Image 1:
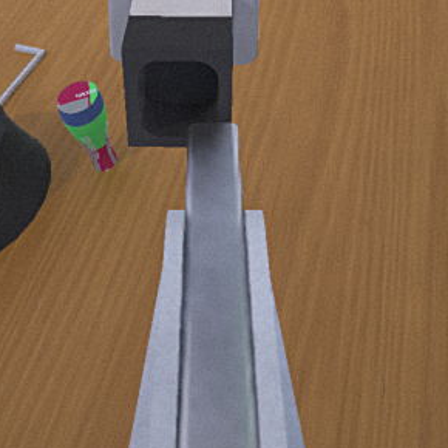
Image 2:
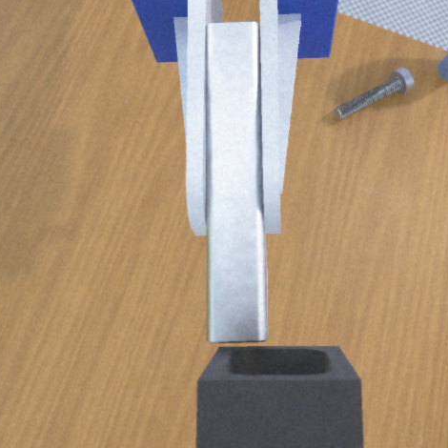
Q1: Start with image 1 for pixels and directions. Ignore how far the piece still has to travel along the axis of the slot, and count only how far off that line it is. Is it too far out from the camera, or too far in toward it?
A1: Too far out from the camera, 11.1 mm.
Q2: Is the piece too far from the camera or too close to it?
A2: Too far from the camera, by 11.1 mm.
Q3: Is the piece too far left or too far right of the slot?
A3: right
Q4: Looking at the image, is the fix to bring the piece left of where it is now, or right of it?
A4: The fix is to bring it left.
